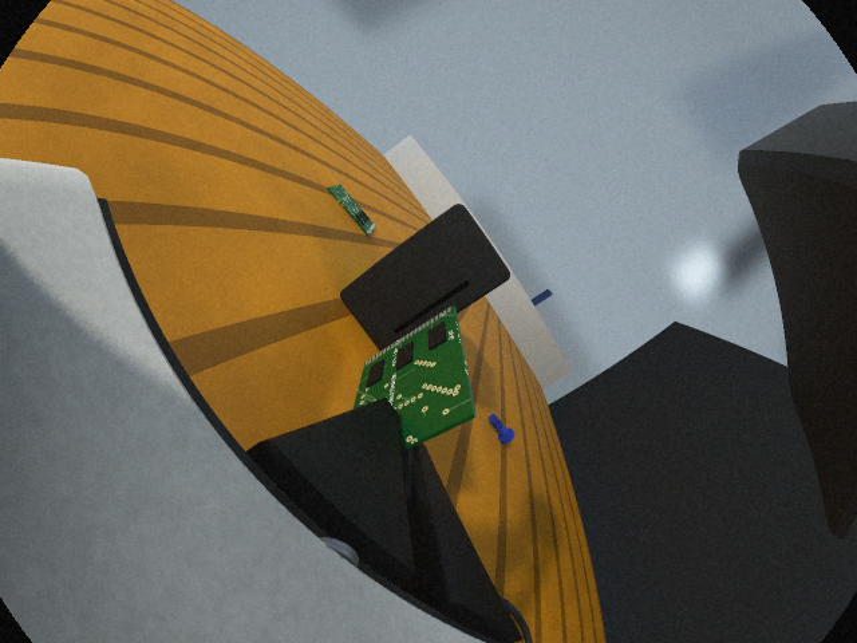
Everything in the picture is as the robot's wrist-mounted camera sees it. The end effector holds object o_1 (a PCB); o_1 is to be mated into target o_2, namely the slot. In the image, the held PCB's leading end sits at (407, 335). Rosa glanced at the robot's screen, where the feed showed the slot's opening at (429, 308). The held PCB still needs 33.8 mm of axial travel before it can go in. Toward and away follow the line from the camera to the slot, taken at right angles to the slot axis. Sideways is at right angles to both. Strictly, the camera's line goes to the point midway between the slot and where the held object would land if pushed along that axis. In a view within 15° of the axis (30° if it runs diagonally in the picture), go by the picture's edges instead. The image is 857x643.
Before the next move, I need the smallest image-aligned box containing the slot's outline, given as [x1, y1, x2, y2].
[392, 280, 469, 334]

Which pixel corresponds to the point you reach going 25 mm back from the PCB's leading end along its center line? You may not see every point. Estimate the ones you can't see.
(404, 373)

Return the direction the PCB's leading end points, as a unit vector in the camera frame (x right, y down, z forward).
[-0.01, -0.50, 0.86]

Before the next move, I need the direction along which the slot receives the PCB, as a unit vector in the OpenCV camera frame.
[0.14, -0.30, 0.94]

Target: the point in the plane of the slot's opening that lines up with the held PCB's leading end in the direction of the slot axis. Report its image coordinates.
(421, 314)

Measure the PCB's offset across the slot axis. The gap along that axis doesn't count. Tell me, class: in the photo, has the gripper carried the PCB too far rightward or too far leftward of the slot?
It has carried it too far leftward.

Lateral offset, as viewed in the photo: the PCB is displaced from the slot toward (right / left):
Left

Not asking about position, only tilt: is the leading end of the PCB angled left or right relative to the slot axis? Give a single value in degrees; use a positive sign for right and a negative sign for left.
-14

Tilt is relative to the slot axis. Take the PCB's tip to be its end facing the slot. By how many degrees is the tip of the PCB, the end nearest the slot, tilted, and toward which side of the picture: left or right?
14° to the left

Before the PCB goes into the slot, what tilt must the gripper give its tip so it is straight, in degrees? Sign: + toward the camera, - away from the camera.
-6°

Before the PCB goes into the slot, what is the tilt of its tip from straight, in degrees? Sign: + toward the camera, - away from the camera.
+6°

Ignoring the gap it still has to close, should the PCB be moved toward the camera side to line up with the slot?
Yes

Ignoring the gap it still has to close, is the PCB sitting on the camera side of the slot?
No
